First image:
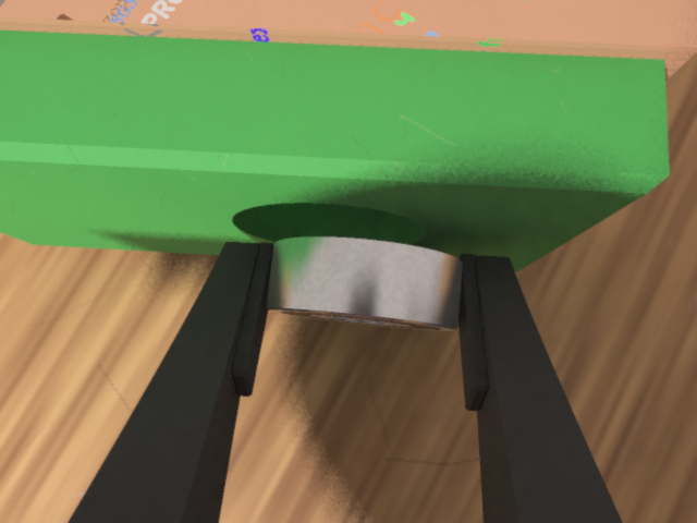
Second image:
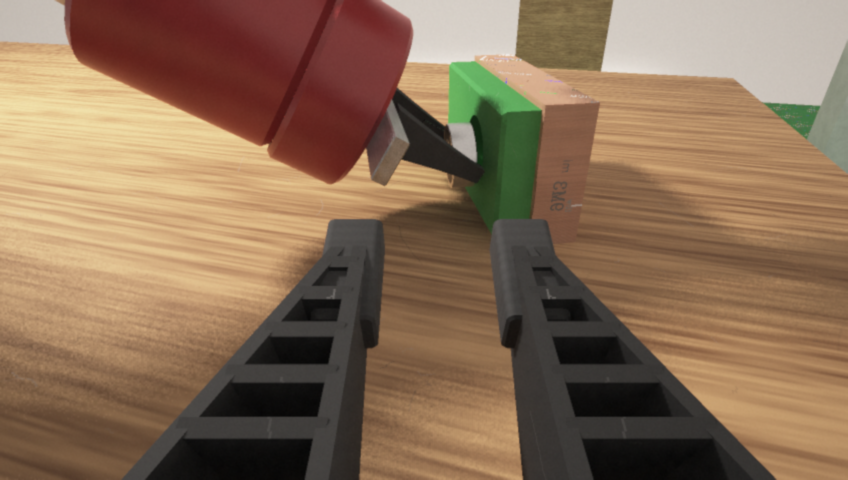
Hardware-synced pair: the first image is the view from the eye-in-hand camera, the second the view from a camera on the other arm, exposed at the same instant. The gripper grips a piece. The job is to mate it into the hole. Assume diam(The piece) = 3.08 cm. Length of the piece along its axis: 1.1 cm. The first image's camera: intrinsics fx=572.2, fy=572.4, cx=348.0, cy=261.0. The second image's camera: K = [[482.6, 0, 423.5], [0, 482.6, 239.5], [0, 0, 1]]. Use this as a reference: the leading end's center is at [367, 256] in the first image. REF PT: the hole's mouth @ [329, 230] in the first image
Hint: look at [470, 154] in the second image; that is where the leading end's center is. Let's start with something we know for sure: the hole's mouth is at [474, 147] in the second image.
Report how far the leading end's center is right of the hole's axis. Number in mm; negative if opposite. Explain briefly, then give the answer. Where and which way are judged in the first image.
Leading end at [367, 256], hole at [329, 230]
Gap along the axis ≈ 3.8 mm
Pushed straight in, it lands at [368, 233]
Its miss has a component of 39.8 px right
Scale that way ≈ 6.05 px/mm
Offset = 39.8 / 6.05 = 6.6 mm
So: +6.6

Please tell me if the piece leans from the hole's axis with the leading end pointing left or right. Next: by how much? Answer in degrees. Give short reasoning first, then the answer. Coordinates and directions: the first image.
Leading end at [367, 256]
10 mm back along its center line: [361, 317]
If it were straight, that would be at [364, 317]
The difference has a component of 2.8 px left
At about 6.18 px/mm, that's 2.8 / 6.18 = 0.5 mm
Its back end leans asin(0.5 / 10) = 3° that way, so its leading end points right
So: 3 degrees right

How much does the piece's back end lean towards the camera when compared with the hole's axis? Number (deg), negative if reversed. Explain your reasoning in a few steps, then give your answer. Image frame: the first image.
Leading end at [367, 256]
10 mm back along its center line: [361, 317]
If it were straight, that would be at [364, 317]
The difference has a component of 0.2 px farther from the camera
At about 0.57 px/mm, that's 0.2 / 0.57 = 0.4 mm
Its back end leans asin(0.4 / 10) = 2° that way, so its leading end points closer to the camera
So: -2
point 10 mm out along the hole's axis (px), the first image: [325, 290]
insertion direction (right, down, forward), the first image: [0.06, -0.98, 0.18]
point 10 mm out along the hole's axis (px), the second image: [454, 148]
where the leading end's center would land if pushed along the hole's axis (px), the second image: [478, 153]

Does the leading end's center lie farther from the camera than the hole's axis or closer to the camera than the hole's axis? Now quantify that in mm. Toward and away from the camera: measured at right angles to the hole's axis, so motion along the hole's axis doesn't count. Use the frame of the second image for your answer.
5.9 mm closer

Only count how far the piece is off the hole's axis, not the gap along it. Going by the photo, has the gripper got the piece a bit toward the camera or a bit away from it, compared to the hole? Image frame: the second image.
A bit toward the camera, 5.9 mm.
